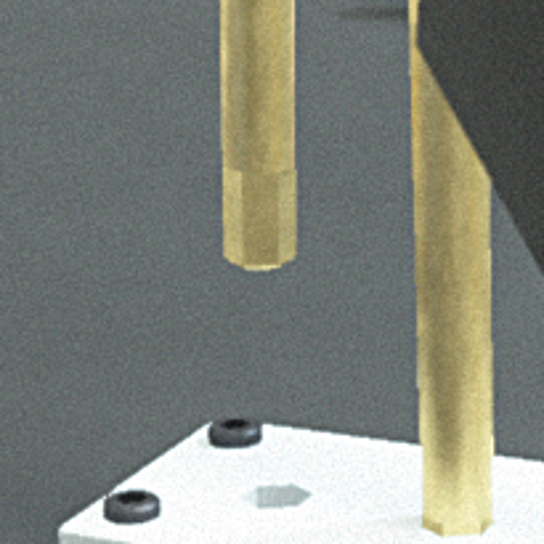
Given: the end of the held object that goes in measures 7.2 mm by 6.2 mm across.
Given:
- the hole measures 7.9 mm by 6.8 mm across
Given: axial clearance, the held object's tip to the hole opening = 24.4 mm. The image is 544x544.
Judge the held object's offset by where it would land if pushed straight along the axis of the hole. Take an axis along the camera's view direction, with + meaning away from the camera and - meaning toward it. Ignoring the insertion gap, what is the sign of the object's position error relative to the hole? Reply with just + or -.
+

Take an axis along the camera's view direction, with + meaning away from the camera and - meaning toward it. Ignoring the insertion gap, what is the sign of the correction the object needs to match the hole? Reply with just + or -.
-

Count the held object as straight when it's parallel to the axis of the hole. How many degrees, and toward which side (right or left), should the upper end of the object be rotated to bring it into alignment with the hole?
2.0° to the left

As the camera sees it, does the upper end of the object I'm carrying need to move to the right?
No
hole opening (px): (276, 496)
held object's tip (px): (260, 260)
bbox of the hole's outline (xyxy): [240, 483, 313, 510]
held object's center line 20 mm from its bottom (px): (257, 63)
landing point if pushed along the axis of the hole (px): (271, 486)
